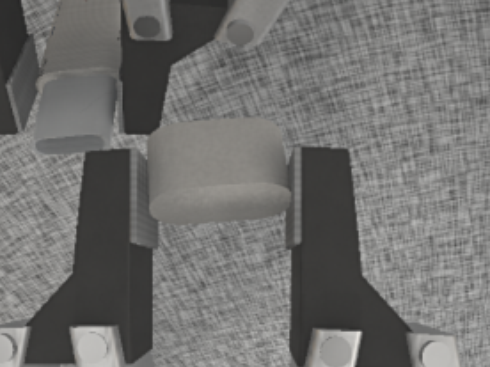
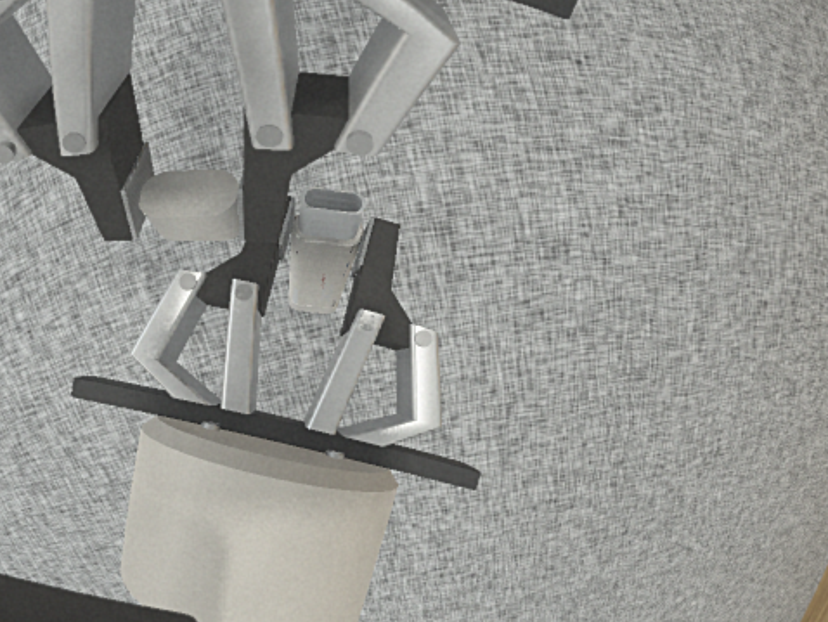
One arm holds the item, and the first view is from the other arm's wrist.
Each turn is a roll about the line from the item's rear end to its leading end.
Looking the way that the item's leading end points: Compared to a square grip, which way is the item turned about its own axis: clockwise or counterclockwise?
clockwise

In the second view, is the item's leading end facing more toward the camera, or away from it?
away
